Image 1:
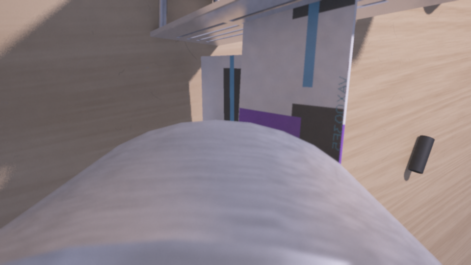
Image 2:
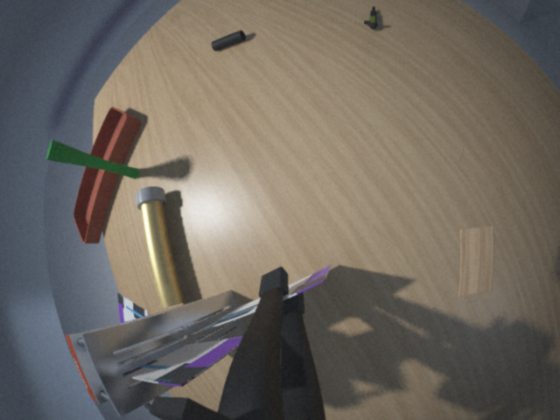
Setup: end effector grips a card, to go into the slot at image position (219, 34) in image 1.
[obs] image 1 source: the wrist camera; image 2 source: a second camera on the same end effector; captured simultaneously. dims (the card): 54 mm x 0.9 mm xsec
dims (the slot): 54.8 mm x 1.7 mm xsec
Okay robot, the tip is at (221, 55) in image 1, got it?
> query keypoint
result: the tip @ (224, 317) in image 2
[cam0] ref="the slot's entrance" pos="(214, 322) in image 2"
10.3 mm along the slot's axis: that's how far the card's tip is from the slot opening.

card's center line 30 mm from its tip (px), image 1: (222, 110)
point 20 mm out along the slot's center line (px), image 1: (218, 73)
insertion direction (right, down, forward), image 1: [0.05, -0.99, -0.14]
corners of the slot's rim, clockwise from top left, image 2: (191, 332), (232, 311), (233, 313), (192, 334)
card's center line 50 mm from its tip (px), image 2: (279, 294)
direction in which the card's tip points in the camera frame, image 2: [-0.84, 0.50, 0.21]
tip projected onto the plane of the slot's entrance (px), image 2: (214, 319)
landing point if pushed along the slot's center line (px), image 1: (222, 35)

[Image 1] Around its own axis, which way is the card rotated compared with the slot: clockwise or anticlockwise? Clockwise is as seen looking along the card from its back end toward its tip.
anticlockwise

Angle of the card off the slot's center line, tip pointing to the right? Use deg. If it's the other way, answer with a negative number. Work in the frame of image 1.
-3

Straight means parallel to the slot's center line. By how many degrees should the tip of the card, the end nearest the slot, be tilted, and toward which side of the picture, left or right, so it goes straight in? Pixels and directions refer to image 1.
3° to the right

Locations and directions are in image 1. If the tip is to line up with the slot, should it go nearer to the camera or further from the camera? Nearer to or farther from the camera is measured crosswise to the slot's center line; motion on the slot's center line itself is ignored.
nearer

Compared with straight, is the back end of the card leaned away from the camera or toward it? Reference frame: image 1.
Away from the camera

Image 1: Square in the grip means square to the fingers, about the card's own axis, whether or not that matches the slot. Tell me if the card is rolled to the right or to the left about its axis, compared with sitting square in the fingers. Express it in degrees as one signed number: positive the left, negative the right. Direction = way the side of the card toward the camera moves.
-30

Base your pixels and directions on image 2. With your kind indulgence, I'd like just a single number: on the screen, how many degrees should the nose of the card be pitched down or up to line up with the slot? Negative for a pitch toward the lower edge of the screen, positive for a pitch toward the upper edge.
+5°
